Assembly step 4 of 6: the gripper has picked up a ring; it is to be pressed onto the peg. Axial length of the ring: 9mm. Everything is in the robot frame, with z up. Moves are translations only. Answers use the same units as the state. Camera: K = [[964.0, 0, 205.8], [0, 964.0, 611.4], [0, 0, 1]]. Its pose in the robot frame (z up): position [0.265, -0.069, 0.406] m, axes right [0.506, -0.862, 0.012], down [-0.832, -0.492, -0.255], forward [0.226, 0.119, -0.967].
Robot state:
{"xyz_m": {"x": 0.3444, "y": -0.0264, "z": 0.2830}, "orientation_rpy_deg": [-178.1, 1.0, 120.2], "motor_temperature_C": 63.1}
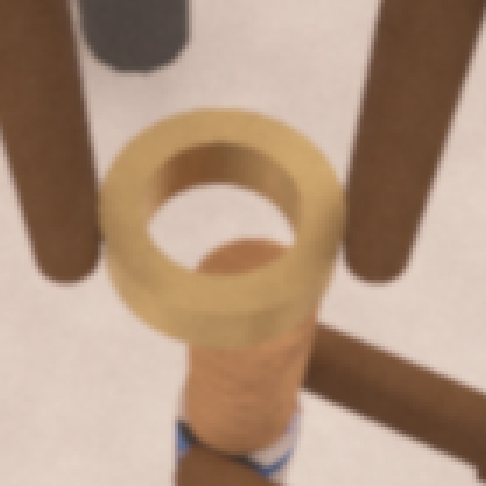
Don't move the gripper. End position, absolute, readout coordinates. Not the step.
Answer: {"x": 0.3444, "y": -0.0264, "z": 0.2830}
